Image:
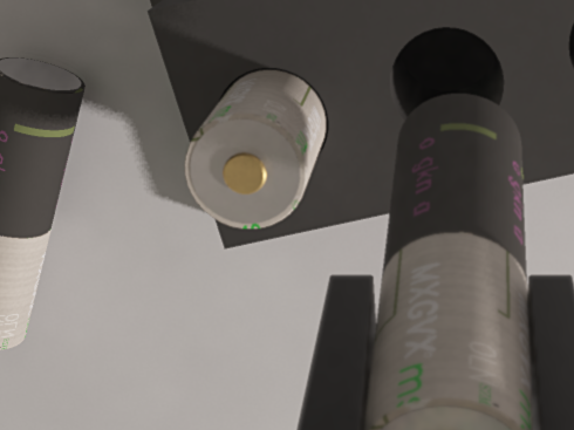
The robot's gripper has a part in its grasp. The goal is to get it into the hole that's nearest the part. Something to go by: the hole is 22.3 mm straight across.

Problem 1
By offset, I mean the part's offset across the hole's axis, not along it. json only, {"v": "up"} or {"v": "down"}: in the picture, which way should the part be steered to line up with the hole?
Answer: {"v": "up"}
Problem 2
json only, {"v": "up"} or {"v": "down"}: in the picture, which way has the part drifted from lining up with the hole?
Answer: {"v": "down"}
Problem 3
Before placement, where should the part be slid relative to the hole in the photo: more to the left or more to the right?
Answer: It should be slid more to the left.
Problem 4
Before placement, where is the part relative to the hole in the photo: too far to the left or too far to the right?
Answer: It's too far to the right.
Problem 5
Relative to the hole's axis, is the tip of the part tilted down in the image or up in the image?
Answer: up
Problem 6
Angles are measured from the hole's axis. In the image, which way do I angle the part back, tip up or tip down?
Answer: Tip down
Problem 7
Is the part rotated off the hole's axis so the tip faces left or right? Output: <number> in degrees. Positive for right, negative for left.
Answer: +1
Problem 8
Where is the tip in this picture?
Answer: (459, 146)
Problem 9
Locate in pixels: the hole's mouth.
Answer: (447, 84)
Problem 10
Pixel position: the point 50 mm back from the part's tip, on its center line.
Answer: (451, 348)
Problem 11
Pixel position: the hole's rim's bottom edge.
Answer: (447, 138)
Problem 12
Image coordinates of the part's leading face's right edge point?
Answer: (521, 146)
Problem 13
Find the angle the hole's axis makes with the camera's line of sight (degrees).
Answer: 14°
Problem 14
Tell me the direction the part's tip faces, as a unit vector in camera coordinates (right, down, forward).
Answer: [0.03, -0.61, 0.79]
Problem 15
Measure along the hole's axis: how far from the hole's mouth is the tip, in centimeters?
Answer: Hard to tell when looking along the axis: about 2.60 to 4.90 cm. A side view would settle it.
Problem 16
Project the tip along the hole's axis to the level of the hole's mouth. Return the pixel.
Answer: (458, 99)
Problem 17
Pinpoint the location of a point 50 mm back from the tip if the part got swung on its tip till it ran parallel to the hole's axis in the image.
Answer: (461, 258)
